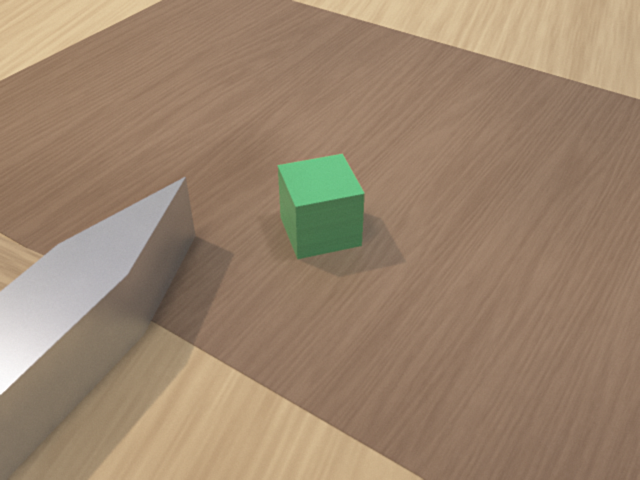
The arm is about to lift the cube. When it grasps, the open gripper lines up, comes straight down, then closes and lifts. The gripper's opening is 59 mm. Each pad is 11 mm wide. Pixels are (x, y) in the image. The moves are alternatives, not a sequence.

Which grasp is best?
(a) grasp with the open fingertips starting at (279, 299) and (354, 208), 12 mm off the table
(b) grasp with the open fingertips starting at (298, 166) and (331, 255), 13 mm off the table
(b)

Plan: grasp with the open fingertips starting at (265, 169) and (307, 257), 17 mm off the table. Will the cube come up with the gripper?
Yes.

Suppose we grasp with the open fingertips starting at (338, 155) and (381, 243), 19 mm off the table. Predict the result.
It's held firmly, and lifts cleanly.

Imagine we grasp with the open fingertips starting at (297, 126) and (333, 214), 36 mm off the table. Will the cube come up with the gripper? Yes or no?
No

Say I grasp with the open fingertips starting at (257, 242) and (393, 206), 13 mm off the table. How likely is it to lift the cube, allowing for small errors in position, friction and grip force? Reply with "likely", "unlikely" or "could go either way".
likely

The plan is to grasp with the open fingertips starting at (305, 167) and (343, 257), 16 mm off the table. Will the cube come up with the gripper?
Yes.

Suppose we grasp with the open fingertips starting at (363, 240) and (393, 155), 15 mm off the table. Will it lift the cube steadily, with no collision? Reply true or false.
false

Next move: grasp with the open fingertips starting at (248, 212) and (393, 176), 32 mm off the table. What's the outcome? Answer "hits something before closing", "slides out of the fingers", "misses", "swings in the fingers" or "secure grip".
misses

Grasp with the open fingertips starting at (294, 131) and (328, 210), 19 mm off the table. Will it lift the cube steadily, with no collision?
No
